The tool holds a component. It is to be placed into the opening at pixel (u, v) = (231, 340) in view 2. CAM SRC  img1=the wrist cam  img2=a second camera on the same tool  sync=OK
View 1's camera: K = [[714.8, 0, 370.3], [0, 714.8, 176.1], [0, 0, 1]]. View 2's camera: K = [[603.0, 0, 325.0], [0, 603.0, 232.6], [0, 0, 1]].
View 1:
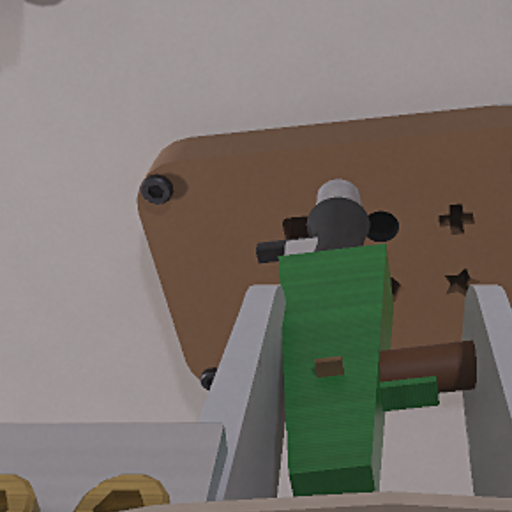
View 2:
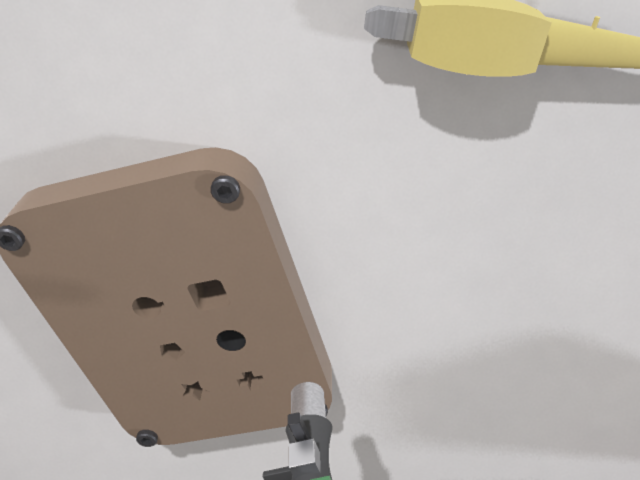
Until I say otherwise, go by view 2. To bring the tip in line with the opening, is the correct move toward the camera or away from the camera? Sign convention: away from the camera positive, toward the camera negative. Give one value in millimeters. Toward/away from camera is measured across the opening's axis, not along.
+12.9
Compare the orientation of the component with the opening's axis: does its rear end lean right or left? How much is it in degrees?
right, 5°
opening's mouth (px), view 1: (380, 226)
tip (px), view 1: (338, 198)
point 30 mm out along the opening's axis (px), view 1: (382, 324)
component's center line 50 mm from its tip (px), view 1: (334, 431)
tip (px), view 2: (307, 392)
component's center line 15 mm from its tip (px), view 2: (310, 455)
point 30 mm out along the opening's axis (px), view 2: (211, 441)
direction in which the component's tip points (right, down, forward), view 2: [-0.07, -0.59, 0.80]
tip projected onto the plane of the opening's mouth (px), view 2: (310, 311)
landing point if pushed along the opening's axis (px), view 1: (343, 131)
